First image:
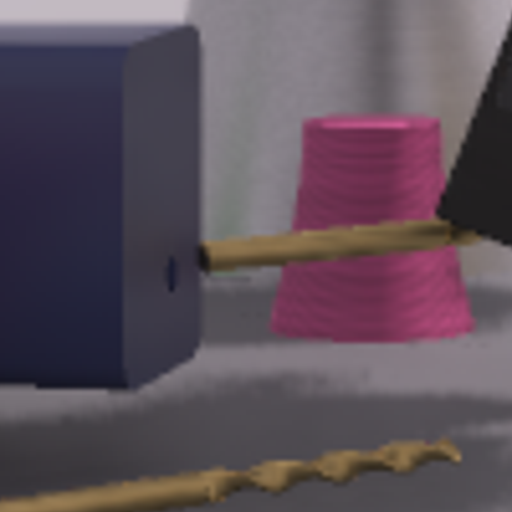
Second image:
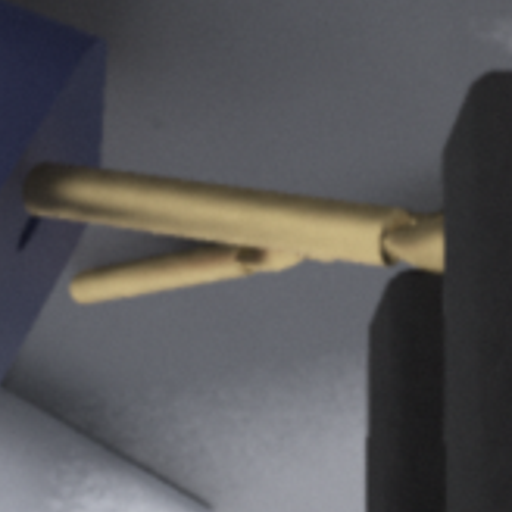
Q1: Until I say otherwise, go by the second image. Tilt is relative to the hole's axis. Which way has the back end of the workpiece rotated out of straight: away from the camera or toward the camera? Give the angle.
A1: Toward the camera, 33°
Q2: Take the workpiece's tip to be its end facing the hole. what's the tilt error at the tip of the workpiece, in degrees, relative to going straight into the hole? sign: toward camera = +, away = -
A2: -33°
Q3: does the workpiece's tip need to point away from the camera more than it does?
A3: no
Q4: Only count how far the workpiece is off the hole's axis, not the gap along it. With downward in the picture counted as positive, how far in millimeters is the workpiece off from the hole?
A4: -2.3 mm
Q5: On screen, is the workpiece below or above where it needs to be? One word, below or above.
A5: above
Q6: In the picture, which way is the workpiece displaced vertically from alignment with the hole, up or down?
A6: Up
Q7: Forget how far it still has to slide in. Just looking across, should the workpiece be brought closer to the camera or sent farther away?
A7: farther away
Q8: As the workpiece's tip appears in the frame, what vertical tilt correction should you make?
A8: Tip tilted up
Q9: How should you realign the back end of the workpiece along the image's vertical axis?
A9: Tilt it down
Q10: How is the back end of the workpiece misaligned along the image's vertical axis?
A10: Tilted up
